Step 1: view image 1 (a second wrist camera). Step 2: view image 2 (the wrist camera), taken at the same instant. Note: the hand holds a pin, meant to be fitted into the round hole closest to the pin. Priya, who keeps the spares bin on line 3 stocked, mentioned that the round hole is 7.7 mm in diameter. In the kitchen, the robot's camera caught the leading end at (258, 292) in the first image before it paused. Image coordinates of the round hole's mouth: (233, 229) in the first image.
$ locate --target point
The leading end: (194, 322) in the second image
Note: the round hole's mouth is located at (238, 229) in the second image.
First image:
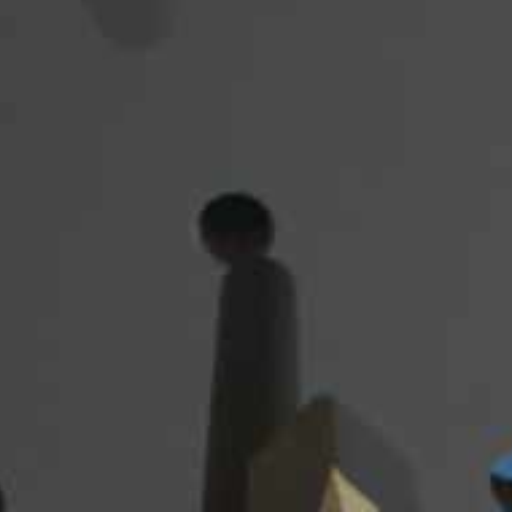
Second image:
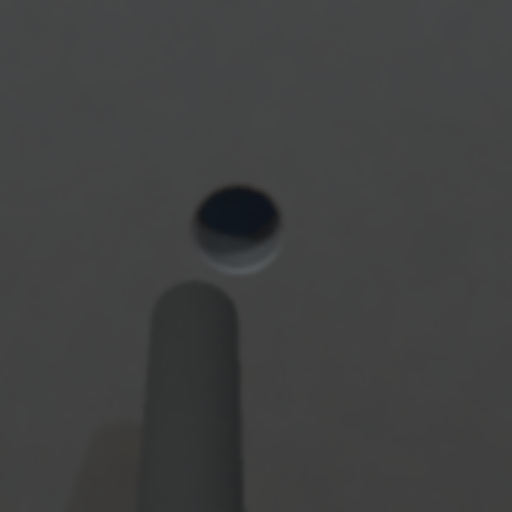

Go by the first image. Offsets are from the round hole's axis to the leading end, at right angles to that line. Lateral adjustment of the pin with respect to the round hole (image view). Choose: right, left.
Left
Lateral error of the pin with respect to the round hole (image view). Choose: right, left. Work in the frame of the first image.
Right
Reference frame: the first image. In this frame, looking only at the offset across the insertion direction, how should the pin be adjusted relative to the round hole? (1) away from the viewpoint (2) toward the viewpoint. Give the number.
1
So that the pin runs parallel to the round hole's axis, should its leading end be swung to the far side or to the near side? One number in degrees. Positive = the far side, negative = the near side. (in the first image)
0
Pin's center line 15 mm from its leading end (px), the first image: (256, 379)
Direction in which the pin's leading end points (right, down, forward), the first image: [0.00, -0.17, 0.98]
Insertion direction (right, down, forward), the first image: [0.00, -0.17, 0.98]
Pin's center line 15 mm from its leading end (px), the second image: (192, 420)
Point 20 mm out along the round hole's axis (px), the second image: (242, 333)
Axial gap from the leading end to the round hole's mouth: 19.1 mm
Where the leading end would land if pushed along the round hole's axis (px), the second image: (197, 224)
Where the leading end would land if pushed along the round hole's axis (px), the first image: (261, 206)
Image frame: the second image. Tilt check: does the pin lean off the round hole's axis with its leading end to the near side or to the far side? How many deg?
0°
